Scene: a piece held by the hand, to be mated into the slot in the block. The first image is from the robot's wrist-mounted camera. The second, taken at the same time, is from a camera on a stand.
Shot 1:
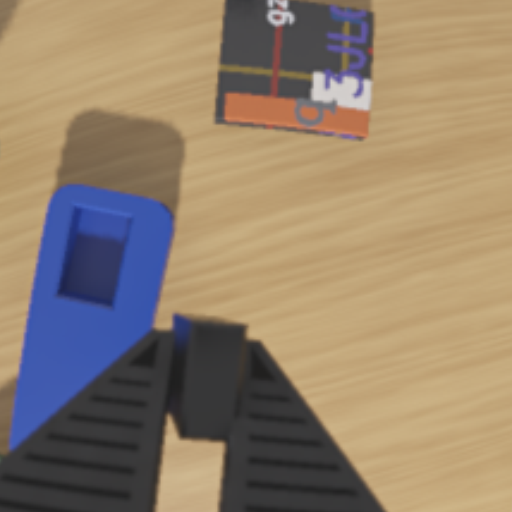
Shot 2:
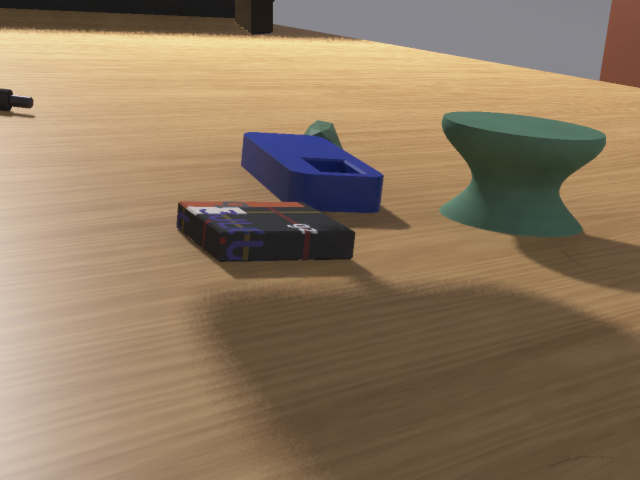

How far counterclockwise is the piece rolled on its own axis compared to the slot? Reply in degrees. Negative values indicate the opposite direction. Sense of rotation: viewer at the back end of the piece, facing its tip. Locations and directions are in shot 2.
+7

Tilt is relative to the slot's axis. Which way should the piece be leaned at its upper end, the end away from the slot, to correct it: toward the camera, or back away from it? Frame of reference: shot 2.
Back away from it

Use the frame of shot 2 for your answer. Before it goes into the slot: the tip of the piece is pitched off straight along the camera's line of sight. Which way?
Away from the lens

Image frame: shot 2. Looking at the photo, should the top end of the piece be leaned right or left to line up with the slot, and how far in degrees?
Right, 5°
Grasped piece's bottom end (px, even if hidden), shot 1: x=189, y=358
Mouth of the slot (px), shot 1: x=92, y=256
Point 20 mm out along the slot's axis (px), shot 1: x=74, y=261
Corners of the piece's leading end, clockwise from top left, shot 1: x=176, y=316, x=210, y=319, x=202, y=399, x=168, y=396
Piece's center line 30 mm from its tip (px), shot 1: x=213, y=382
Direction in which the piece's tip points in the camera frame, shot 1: [-0.13, -0.10, 0.99]
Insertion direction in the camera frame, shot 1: [0.03, -0.22, 0.98]
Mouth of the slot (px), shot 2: x=333, y=165
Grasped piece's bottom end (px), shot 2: x=253, y=28
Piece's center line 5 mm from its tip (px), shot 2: x=253, y=15
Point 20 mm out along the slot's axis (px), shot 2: x=338, y=111
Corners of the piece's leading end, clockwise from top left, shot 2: x=237, y=24, x=254, y=23, x=270, y=33, x=252, y=34
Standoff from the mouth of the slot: 46 mm
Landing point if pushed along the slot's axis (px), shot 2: x=242, y=155
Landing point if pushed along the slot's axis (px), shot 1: x=197, y=319
